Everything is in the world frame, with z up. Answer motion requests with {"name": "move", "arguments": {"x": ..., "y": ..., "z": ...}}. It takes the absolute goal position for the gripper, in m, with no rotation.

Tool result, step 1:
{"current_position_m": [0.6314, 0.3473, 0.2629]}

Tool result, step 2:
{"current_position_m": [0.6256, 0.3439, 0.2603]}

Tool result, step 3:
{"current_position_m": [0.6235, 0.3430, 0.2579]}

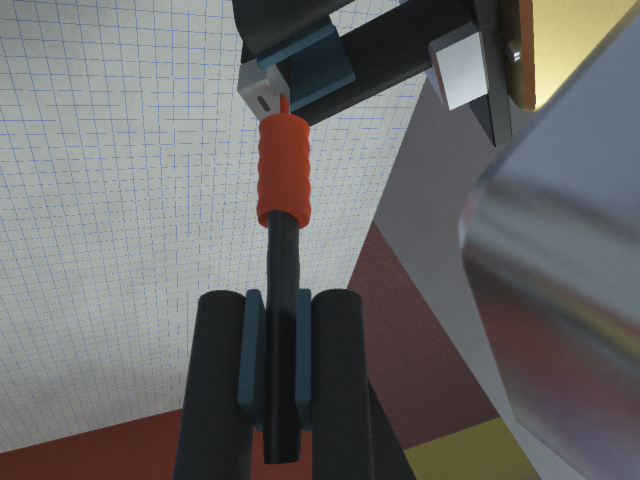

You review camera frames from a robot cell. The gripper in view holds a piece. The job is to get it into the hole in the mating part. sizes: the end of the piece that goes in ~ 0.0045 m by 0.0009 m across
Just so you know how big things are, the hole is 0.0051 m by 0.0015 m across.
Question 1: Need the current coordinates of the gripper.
[0.6235, 0.3430, 0.2579]
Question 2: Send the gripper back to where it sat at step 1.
{"name": "move", "arguments": {"x": 0.6314, "y": 0.3473, "z": 0.2629}}
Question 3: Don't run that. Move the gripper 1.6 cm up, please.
{"name": "move", "arguments": {"x": 0.6235, "y": 0.3430, "z": 0.2739}}
